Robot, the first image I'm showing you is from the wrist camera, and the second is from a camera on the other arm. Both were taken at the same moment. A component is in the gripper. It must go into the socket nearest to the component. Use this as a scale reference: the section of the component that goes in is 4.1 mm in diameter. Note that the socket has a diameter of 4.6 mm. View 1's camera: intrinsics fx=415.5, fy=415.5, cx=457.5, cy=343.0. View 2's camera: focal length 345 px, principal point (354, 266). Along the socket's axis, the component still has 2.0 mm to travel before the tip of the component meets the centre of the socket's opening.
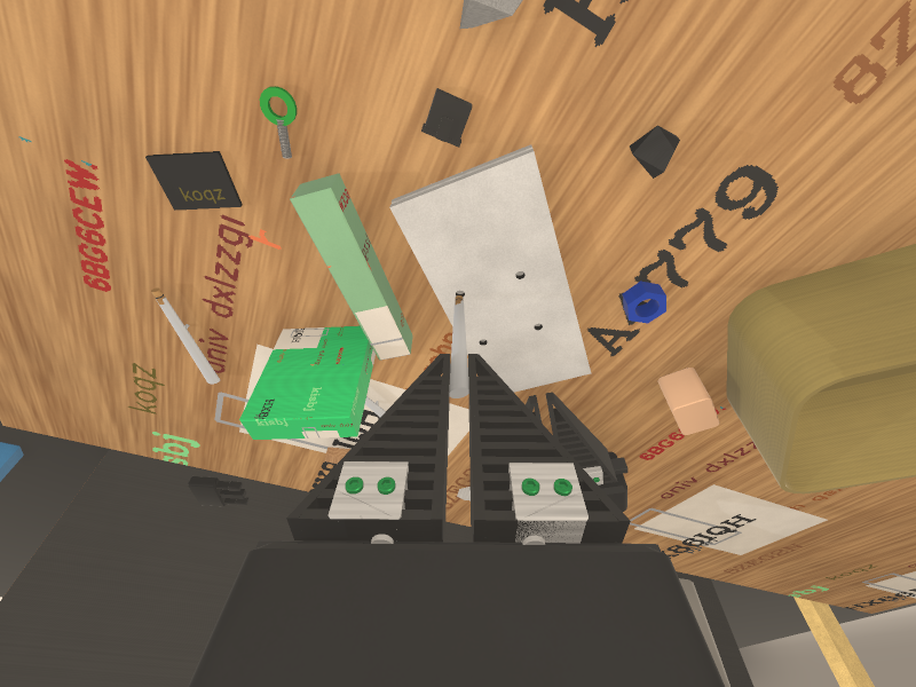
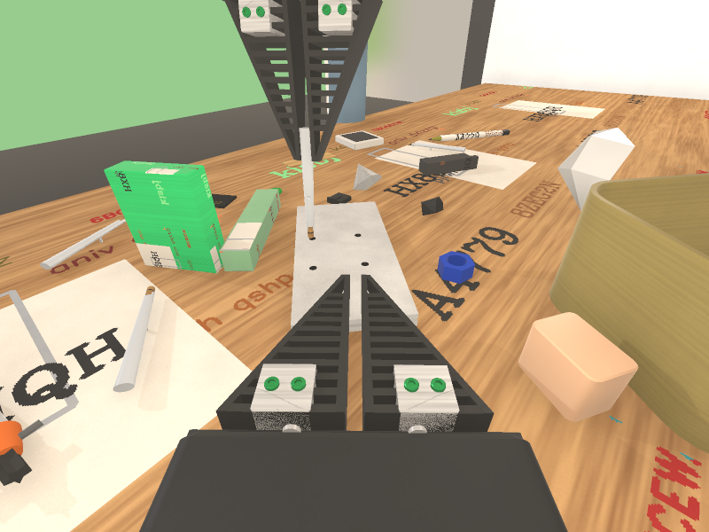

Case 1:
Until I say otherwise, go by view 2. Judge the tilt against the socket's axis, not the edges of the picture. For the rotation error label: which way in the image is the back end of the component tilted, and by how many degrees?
Right, 3°
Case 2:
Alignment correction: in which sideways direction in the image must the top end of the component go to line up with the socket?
Left
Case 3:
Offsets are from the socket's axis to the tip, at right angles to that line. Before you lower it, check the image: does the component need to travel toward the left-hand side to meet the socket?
No
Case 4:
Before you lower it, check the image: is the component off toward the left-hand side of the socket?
Yes
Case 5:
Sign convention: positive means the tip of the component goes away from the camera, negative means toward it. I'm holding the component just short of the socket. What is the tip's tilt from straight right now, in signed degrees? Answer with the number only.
-6
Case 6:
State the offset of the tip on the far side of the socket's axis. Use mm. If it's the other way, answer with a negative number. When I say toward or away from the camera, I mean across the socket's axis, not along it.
-0.9
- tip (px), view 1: (459, 298)
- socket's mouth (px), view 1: (460, 294)
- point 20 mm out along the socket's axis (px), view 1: (460, 318)
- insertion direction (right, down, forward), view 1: [0.01, -0.68, 0.73]
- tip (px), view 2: (310, 236)
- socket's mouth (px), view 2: (312, 238)
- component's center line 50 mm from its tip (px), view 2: (307, 164)
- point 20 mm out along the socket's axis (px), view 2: (309, 212)
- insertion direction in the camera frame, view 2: [0.02, 0.82, 0.57]
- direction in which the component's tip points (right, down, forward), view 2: [-0.02, 0.88, 0.48]
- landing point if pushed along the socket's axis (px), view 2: (311, 239)
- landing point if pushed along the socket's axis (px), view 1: (459, 296)
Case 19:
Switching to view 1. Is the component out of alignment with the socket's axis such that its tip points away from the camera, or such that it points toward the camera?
away
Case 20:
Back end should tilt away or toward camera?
away
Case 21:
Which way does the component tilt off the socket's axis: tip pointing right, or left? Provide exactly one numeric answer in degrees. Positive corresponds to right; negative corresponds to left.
0
